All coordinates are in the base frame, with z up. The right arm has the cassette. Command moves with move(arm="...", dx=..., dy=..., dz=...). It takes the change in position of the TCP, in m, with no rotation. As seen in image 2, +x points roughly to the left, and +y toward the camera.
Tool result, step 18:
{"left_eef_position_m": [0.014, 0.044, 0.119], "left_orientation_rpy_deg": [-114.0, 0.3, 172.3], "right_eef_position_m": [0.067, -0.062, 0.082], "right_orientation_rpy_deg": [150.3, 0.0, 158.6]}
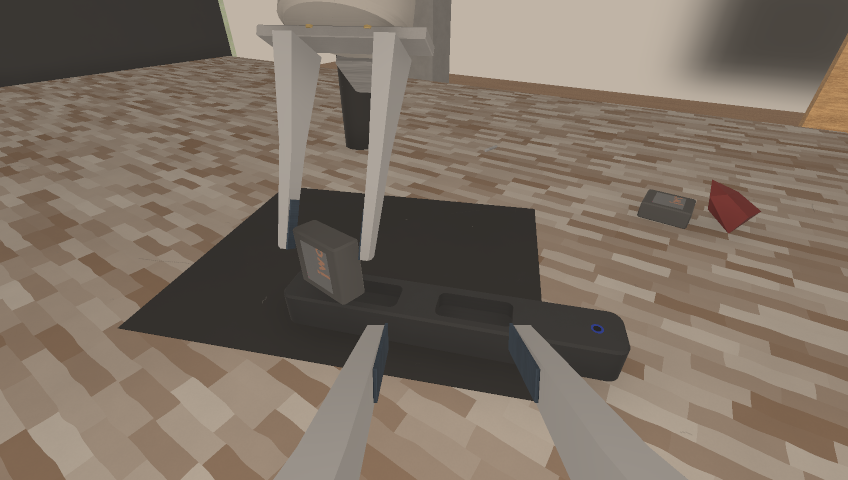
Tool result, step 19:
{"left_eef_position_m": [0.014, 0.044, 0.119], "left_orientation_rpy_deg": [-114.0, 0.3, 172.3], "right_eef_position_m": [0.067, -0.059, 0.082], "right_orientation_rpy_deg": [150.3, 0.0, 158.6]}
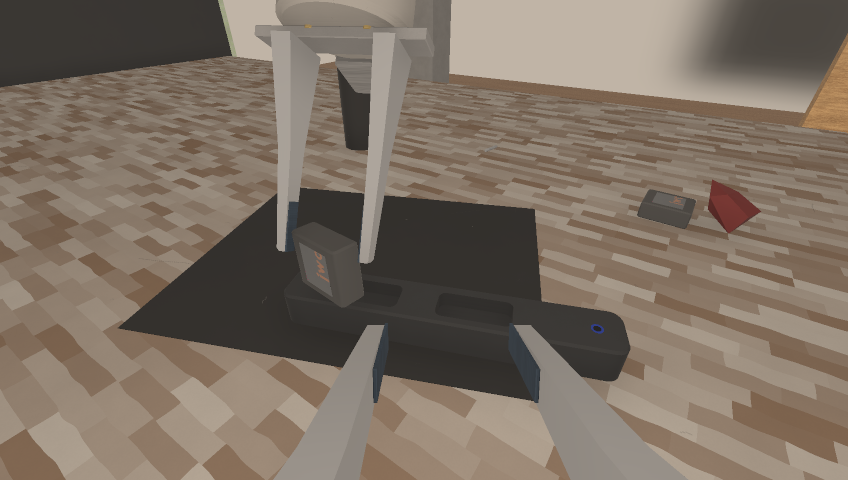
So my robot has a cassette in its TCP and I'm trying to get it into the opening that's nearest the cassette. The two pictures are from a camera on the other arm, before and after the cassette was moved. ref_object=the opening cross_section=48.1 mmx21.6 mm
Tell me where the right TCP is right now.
[0.067, -0.059, 0.082]
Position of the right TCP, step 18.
[0.067, -0.062, 0.082]
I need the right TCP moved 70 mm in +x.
move(arm="right", dx=0.070, dy=0.000, dz=0.000)
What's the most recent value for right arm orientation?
[150.3, 0.0, 158.6]
